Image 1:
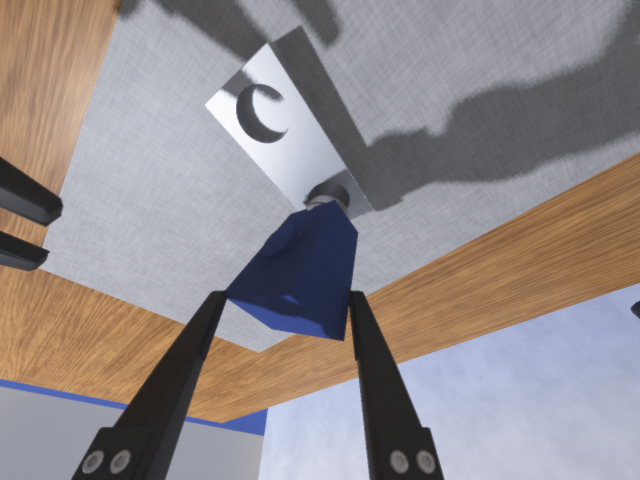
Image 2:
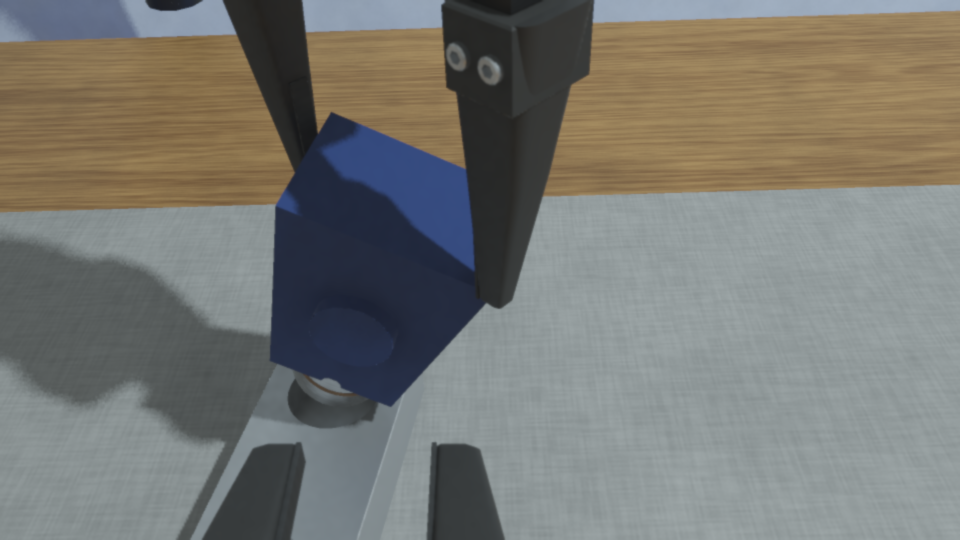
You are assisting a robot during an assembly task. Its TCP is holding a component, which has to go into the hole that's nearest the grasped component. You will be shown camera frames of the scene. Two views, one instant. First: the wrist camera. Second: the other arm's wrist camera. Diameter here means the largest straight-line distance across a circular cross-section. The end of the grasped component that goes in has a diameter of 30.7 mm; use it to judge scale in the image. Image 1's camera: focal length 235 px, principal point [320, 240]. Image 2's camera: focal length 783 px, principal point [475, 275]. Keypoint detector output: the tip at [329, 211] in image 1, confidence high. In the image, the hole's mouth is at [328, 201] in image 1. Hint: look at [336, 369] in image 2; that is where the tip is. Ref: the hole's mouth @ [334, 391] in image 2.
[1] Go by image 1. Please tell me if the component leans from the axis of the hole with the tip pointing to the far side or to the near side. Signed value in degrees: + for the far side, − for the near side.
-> -11
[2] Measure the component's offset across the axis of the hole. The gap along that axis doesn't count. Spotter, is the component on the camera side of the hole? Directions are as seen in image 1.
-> No
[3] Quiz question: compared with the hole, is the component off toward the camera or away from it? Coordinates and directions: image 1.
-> Away from it
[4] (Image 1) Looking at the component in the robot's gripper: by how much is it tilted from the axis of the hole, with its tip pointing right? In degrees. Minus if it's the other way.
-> 21
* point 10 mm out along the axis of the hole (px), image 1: [329, 208]
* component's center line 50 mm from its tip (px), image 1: [302, 267]
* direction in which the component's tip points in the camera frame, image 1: [0.34, -0.75, 0.57]
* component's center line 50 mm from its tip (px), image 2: [376, 274]
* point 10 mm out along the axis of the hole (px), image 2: [329, 371]
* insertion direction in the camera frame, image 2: [0.03, 0.75, 0.66]
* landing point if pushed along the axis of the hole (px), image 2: [340, 386]
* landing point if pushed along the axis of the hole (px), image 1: [328, 204]
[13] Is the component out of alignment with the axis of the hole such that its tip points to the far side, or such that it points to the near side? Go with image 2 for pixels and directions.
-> far side
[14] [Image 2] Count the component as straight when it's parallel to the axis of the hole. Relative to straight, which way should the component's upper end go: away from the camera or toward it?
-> Its upper end should go away from the camera.
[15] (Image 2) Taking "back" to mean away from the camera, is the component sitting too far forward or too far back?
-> too far back
